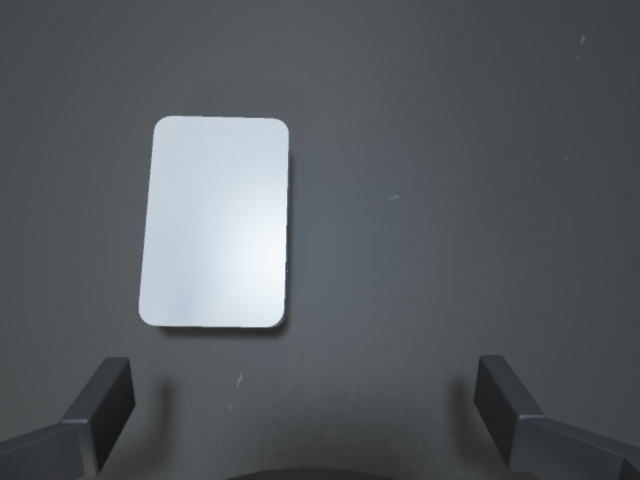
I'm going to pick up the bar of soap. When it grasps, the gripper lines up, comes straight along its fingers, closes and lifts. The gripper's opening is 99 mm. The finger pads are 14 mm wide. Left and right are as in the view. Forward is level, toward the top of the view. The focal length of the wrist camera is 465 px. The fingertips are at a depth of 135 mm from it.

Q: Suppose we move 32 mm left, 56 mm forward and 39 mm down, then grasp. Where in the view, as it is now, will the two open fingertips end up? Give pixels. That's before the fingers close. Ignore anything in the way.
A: (99, 222) and (352, 222)

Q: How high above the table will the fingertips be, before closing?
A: 10 mm

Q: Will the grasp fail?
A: No
